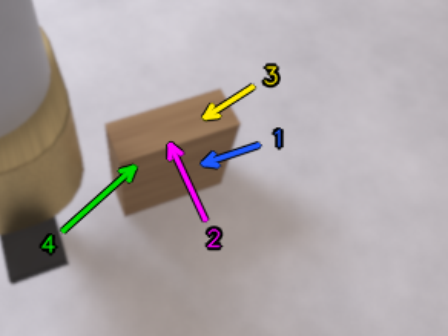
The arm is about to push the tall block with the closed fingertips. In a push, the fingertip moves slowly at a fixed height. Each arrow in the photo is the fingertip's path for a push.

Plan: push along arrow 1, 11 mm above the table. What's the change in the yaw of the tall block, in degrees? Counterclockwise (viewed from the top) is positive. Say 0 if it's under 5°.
0
